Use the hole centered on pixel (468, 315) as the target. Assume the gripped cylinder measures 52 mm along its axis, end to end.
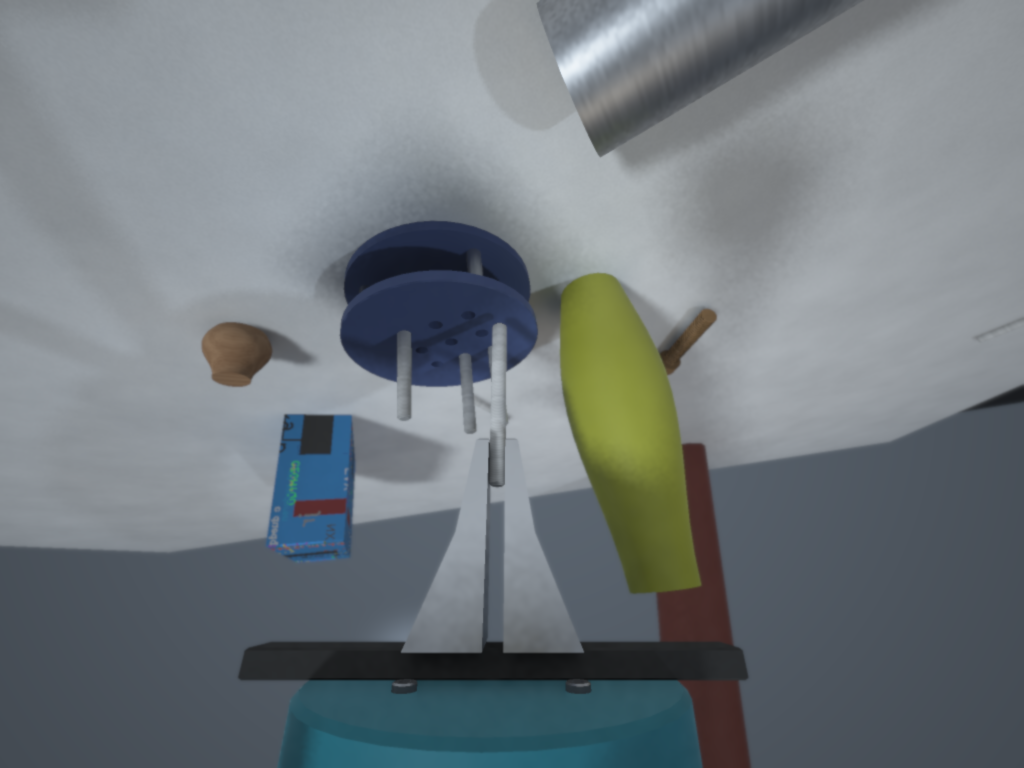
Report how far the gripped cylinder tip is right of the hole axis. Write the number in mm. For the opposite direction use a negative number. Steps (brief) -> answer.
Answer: Tip at (499, 325), hole at (468, 315)
Gap along the axis ≈ 5.6 mm
Pushed straight in, it lands at (497, 311)
Its miss has a component of 29.8 px right
Scale that way ≈ 3.01 px/mm
Offset = 29.8 / 3.01 = 9.9 mm
Final answer: 9.9

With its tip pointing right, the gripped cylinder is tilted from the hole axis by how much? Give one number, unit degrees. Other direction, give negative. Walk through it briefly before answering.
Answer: Tip at (499, 325)
50 mm back along its center line: (497, 478)
If it were straight, that would be at (518, 477)
The difference has a component of 21.2 px left
At about 3.67 px/mm, that's 21.2 / 3.67 = 5.8 mm
Its back end leans asin(5.8 / 50) = 7° that way, so its tip points right
Final answer: 7

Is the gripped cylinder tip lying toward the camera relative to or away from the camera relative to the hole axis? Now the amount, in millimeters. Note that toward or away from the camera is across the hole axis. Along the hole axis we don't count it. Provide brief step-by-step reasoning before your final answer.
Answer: Tip at (499, 325), hole at (468, 315)
Gap along the axis ≈ 5.6 mm
Pushed straight in, it lands at (497, 311)
Its miss has a component of 0.8 px toward the camera
Scale that way ≈ 1.8 px/mm
Offset = 0.8 / 1.8 = 0.4 mm
Final answer: 0.4 mm toward

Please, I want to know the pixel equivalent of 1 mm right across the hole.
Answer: 3.0

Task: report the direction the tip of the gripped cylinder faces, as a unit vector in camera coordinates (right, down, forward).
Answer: [0.00, -0.90, 0.44]
